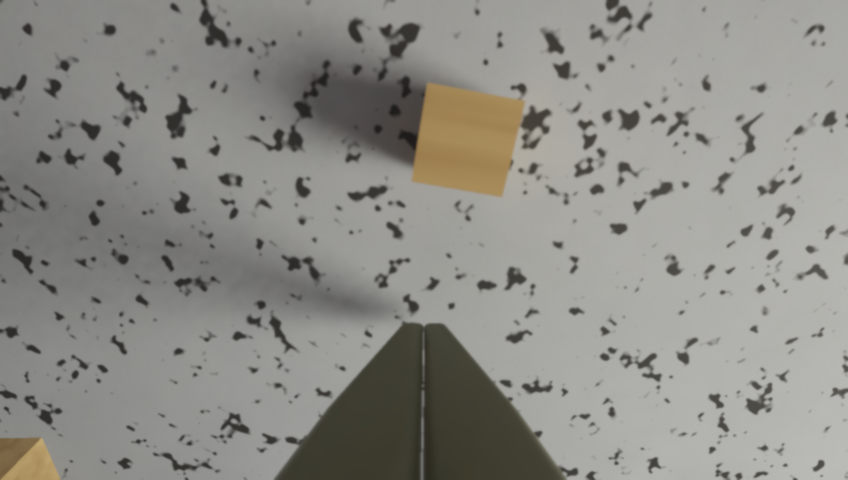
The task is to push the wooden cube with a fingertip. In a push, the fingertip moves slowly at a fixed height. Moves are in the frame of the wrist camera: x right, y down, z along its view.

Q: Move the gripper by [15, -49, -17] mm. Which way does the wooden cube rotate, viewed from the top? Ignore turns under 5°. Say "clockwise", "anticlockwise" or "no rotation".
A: anticlockwise
